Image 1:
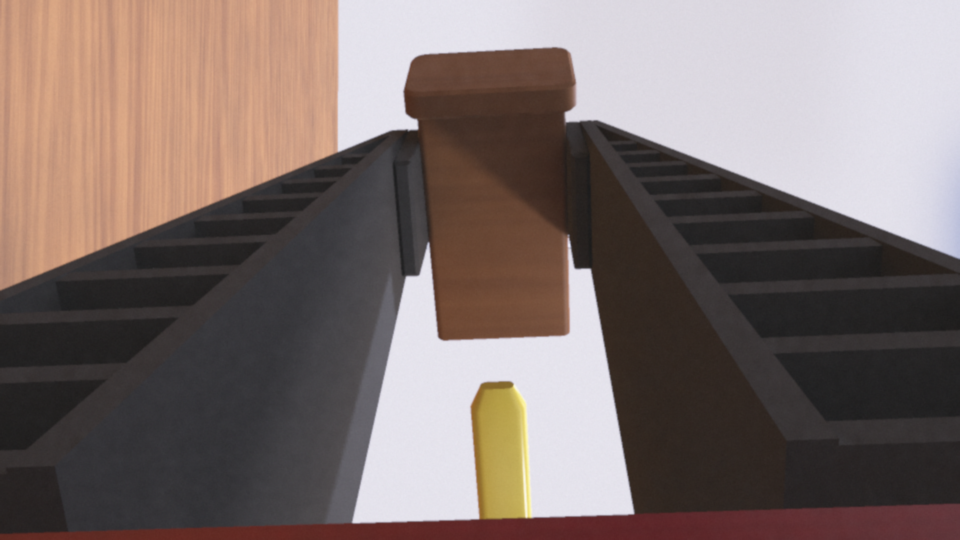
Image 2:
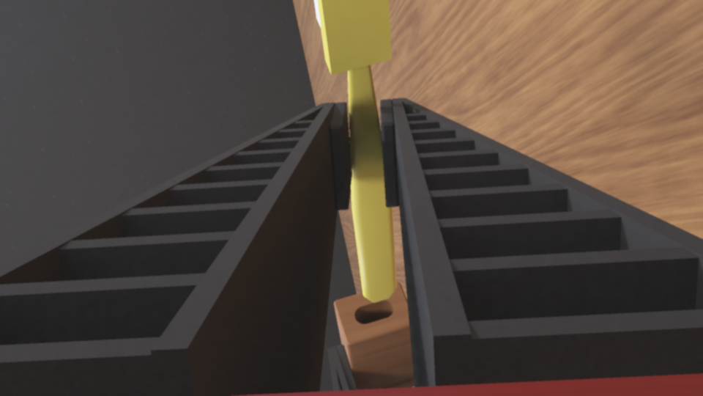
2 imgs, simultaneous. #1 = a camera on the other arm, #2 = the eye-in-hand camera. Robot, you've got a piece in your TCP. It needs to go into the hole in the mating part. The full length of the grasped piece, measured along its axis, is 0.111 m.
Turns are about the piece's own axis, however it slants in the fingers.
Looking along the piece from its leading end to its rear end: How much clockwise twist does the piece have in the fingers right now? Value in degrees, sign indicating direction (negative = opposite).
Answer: 15.1
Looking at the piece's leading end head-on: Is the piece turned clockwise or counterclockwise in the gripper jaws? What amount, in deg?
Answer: 15.1° clockwise
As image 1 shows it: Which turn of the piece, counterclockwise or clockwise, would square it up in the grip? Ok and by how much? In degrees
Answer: 15.1° counterclockwise
